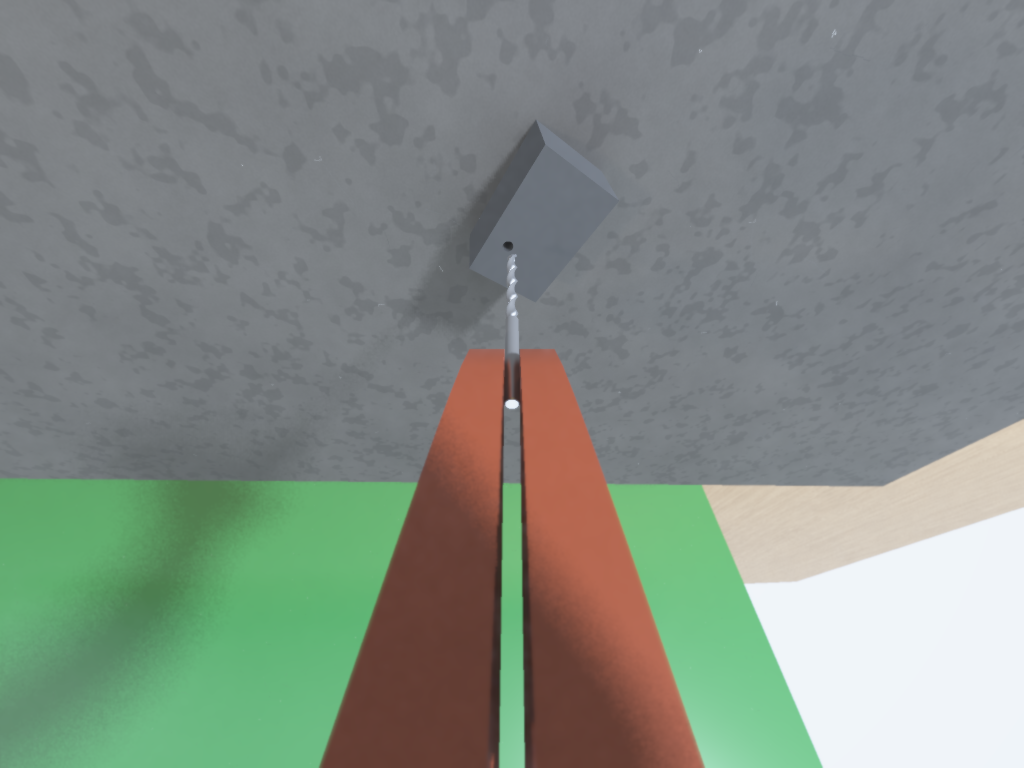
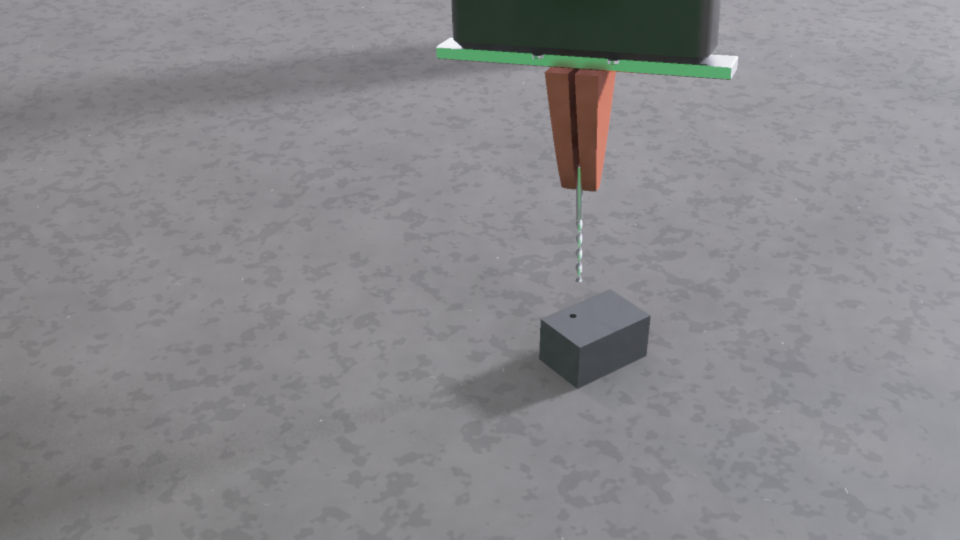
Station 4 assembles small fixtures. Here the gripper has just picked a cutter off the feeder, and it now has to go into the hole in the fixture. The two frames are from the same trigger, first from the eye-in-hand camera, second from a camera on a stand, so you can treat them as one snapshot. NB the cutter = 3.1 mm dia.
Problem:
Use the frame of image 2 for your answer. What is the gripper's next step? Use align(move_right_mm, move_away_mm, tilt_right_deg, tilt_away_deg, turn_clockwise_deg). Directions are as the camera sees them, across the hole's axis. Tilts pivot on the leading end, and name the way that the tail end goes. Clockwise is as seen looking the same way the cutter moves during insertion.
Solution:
align(-1.7, -5.7, 2, -5, 0)
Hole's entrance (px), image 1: (508, 246)
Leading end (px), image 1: (512, 256)
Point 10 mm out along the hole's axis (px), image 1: (509, 262)
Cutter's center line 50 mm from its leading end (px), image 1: (512, 368)
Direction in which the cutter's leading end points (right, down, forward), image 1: [0.00, -0.71, 0.71]
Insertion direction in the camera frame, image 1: [-0.07, -0.76, 0.65]
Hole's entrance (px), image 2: (572, 316)
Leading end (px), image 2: (578, 281)
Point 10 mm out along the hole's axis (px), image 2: (573, 299)
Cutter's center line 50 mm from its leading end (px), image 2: (579, 186)
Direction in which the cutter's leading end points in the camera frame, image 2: [0.03, 0.89, 0.45]
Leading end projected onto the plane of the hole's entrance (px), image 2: (576, 309)
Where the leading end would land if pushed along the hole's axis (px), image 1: (508, 229)
